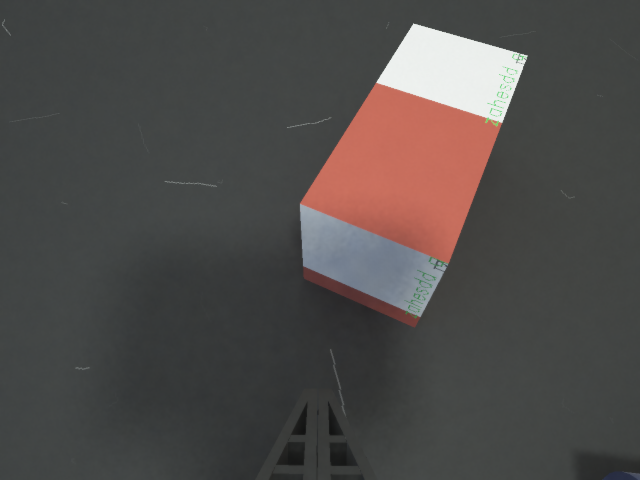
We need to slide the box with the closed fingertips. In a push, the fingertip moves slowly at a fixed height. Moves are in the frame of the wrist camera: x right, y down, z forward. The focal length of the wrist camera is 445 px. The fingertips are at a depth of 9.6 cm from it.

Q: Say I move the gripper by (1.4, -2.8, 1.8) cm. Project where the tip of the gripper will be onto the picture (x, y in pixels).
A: (372, 275)

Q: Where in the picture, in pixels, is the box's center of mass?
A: (414, 168)

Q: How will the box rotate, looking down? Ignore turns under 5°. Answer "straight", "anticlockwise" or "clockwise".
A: straight
